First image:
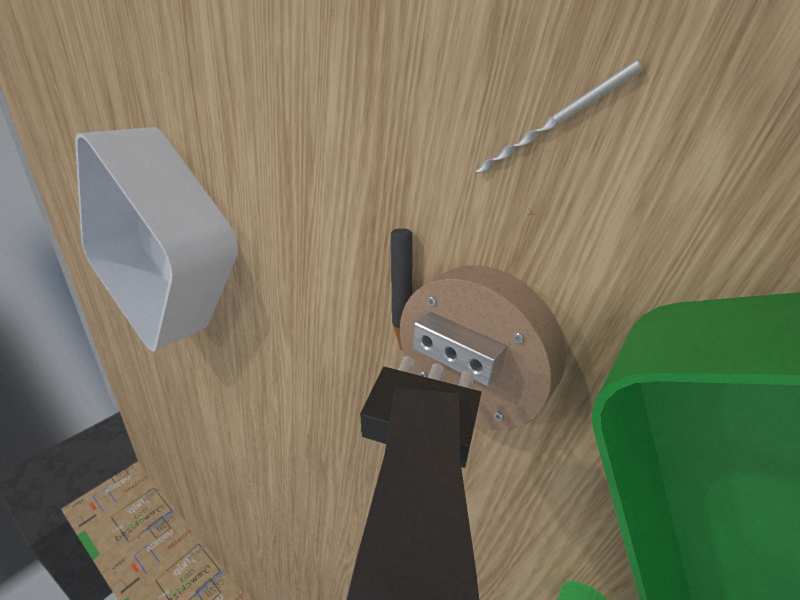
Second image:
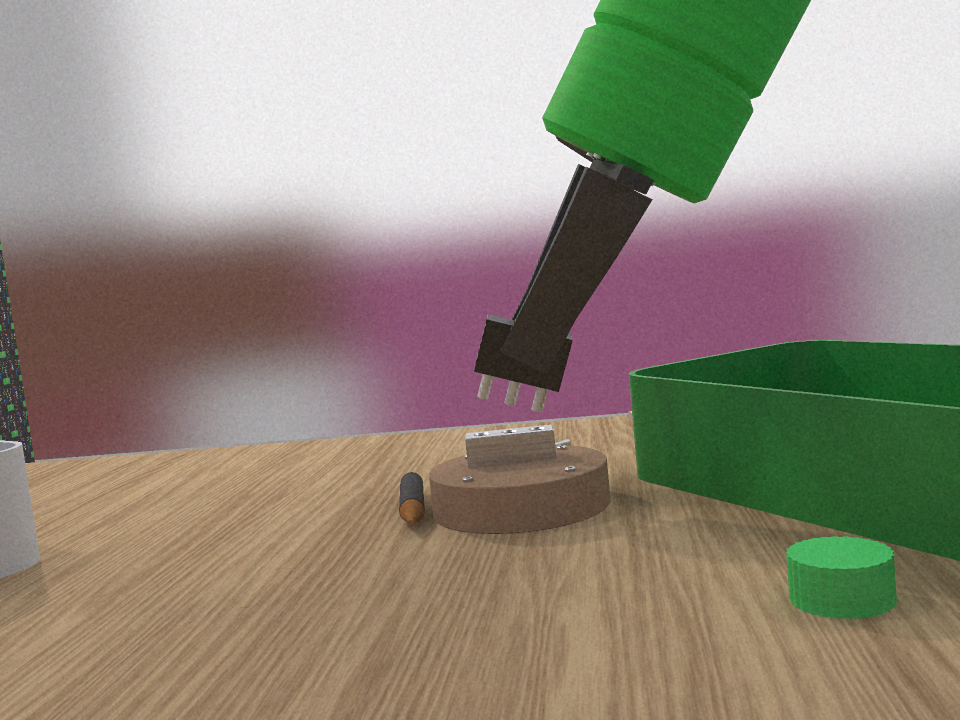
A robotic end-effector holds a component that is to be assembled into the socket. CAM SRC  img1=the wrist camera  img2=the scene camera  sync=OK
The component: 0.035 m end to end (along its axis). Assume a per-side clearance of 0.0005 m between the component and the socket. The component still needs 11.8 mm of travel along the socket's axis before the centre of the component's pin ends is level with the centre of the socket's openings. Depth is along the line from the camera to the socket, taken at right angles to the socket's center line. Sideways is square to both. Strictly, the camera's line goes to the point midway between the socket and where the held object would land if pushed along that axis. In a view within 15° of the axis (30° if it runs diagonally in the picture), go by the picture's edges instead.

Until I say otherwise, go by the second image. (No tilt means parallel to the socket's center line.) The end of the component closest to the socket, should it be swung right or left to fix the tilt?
It should be swung right.

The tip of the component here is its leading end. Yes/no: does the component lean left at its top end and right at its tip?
no

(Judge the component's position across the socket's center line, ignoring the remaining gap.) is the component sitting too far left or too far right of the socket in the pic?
too far right

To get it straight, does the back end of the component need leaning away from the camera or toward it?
Away from the camera

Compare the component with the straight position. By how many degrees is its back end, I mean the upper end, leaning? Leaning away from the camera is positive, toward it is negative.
-7°

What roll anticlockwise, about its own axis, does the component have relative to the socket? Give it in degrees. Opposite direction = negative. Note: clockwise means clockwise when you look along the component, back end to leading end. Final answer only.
-1
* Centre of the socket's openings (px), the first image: [449, 354]
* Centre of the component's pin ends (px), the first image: [437, 367]
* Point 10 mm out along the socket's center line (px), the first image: [436, 365]
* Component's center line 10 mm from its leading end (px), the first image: [431, 386]
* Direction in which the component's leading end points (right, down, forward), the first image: [0.31, -0.57, 0.76]
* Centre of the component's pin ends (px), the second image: [509, 403]
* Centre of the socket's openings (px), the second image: [509, 431]
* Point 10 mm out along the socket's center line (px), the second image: [506, 408]
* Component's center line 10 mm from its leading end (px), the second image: [515, 382]
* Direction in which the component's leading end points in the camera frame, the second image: [-0.23, 0.95, 0.22]
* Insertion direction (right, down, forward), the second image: [0.10, 0.99, 0.11]
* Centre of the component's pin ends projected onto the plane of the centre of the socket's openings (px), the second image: [512, 430]
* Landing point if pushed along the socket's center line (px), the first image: [453, 353]

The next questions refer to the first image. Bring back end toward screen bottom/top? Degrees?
Toward screen top, 20°
